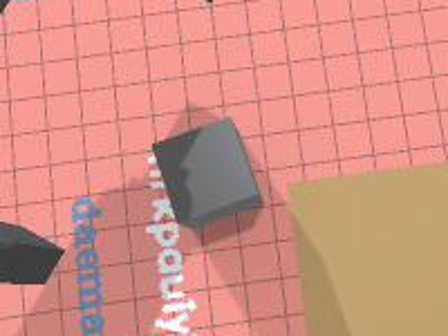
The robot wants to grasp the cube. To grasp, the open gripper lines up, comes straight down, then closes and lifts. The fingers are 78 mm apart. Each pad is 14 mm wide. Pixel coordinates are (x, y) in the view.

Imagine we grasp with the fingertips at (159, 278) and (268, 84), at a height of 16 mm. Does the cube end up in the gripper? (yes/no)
yes
